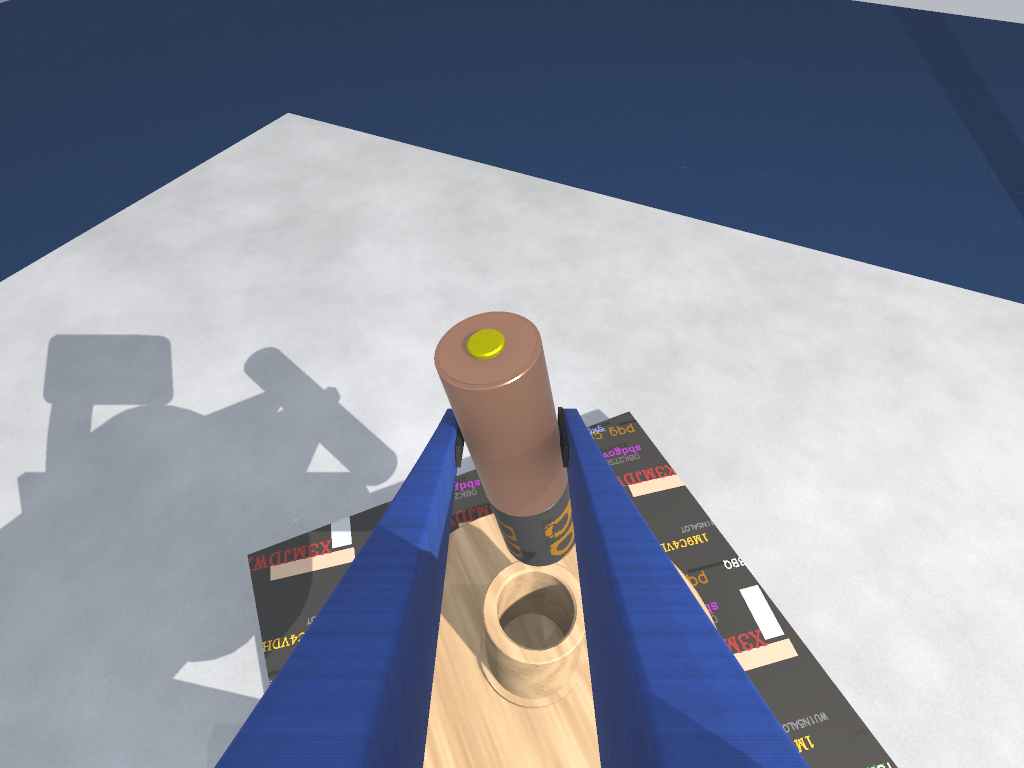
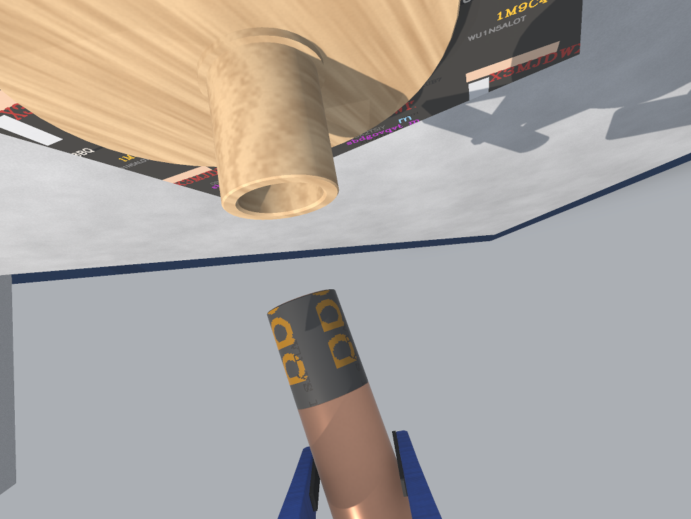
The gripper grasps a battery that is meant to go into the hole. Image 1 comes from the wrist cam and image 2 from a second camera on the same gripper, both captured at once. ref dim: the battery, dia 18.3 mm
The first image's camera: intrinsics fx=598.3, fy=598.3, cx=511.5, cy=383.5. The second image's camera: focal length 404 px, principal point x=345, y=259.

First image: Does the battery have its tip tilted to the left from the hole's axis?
No
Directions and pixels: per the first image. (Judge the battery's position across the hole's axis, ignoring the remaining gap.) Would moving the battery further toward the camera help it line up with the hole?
Yes
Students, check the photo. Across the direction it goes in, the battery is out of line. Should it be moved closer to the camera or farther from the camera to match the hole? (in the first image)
Closer
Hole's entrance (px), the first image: x=535, y=607
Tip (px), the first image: x=540, y=531
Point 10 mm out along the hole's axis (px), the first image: x=536, y=592
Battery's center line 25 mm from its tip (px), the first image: x=524, y=476
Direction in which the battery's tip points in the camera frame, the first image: [0.17, 0.66, 0.74]
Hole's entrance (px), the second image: x=282, y=201
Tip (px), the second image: x=301, y=301
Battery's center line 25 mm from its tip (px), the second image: x=334, y=397
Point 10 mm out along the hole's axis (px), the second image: x=288, y=240
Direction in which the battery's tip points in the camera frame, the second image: [-0.34, -0.92, 0.19]
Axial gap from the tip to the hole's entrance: 24 mm
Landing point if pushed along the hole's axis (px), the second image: x=287, y=213
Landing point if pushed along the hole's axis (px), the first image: x=537, y=573
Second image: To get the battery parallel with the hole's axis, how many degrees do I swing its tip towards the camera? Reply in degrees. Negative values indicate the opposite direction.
+2
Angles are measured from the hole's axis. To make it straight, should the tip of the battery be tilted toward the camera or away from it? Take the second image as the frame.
The tip should be tilted 2° toward the camera.
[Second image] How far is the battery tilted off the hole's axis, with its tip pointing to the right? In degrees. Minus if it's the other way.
-10
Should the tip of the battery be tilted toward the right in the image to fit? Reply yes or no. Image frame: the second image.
yes
